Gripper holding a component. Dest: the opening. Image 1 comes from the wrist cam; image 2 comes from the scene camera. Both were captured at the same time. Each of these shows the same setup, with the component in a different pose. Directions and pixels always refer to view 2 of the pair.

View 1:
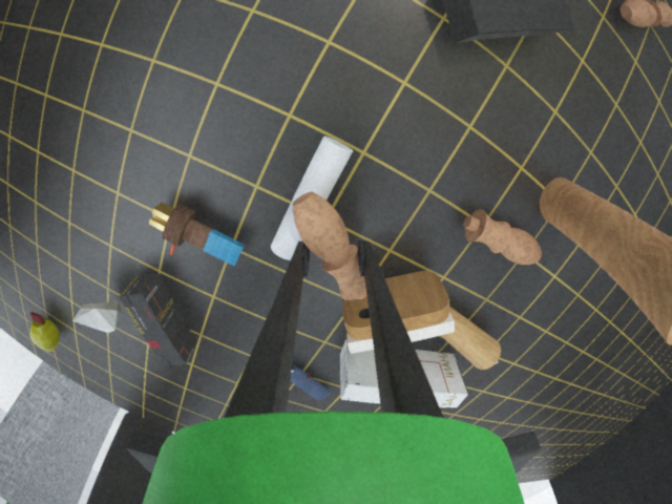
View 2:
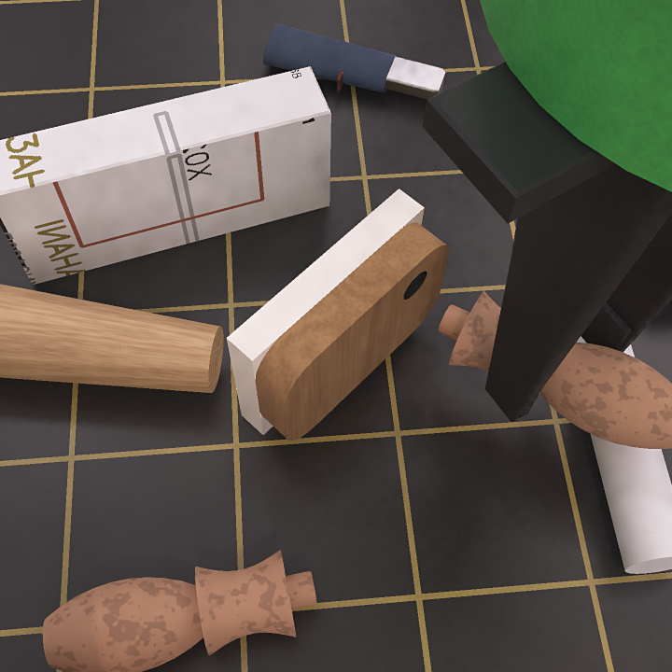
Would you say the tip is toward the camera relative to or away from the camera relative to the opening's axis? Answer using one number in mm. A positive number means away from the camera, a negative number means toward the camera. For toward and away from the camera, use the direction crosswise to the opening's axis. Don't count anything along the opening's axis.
+3.5
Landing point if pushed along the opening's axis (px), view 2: (413, 293)

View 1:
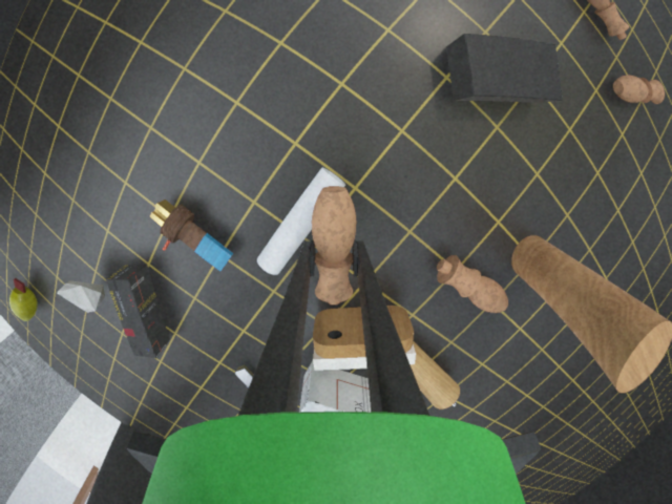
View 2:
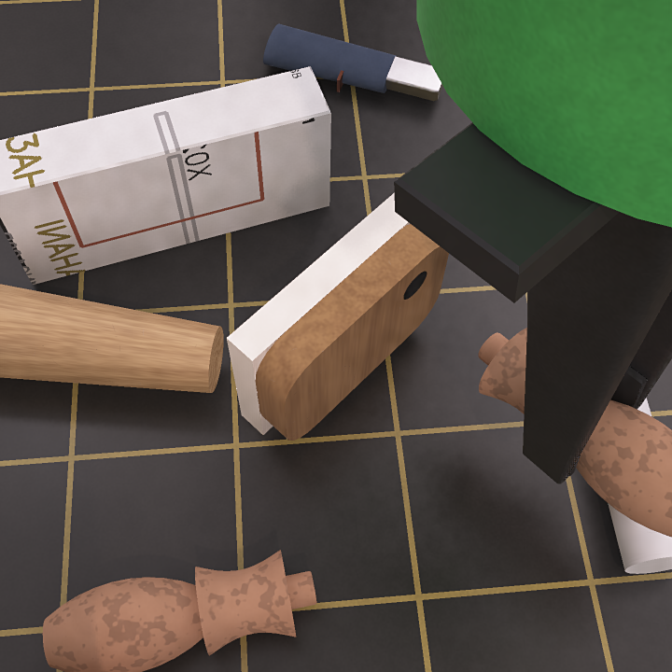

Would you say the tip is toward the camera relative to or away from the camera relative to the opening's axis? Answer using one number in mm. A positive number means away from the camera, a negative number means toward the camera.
-1.9
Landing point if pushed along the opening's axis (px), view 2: (412, 285)

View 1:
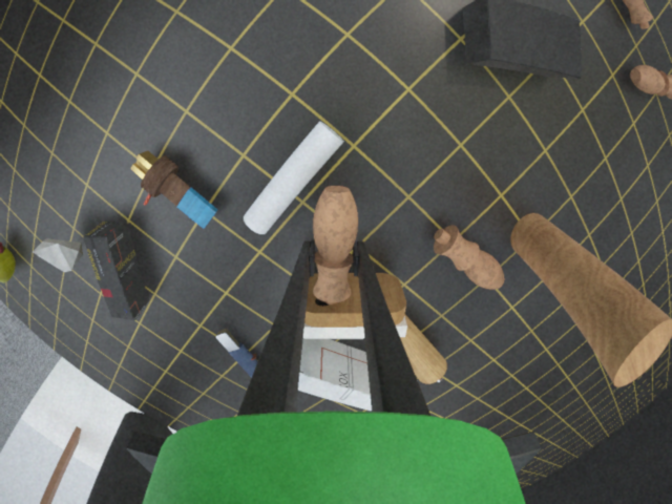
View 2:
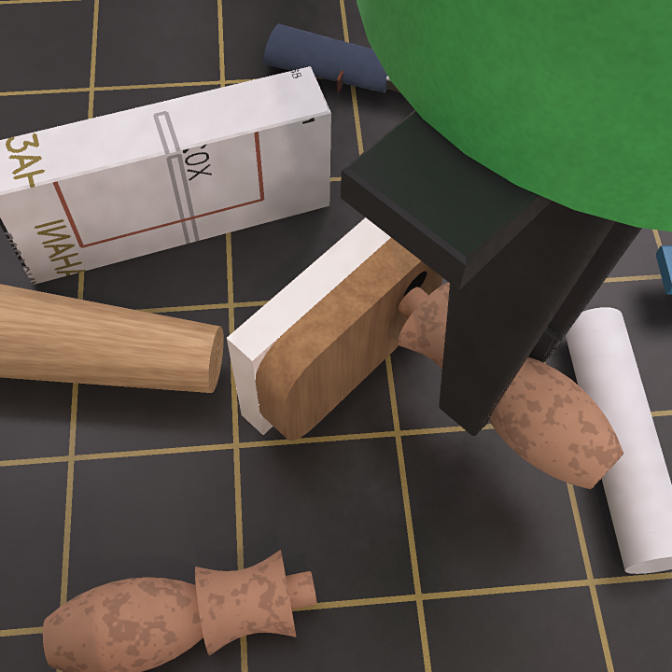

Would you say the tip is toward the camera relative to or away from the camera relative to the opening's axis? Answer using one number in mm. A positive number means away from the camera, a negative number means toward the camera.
-3.4
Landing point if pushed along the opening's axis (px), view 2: (403, 294)
